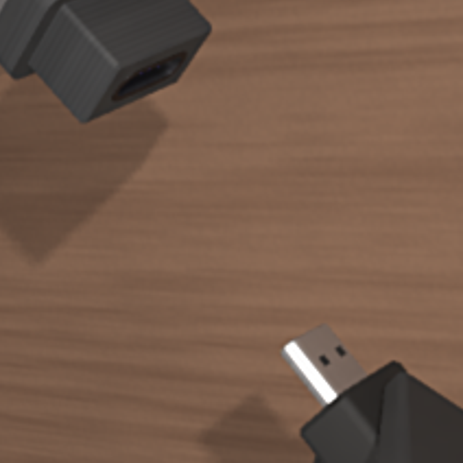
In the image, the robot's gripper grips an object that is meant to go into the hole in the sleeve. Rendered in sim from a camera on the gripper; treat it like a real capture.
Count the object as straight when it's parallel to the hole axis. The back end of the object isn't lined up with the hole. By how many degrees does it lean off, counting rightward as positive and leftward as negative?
-3°

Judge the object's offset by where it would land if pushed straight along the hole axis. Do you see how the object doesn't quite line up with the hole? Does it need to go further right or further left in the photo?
It needs to go further right.

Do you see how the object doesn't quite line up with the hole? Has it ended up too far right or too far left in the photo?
It's ended up too far left.

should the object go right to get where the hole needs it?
yes

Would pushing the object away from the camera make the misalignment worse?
Yes
